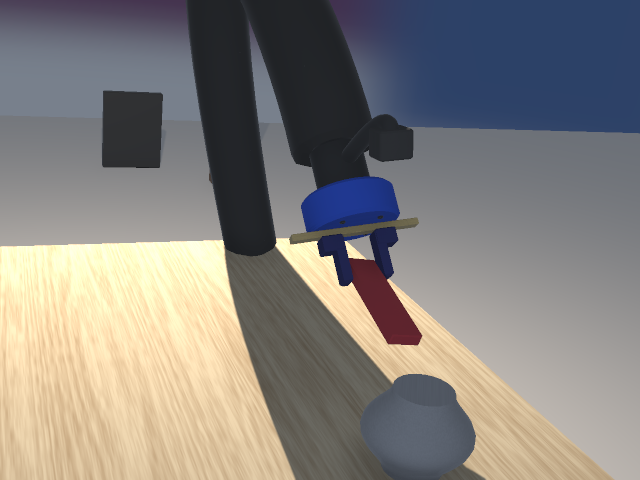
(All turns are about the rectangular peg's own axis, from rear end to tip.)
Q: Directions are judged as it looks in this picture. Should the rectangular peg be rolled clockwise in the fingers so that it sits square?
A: No
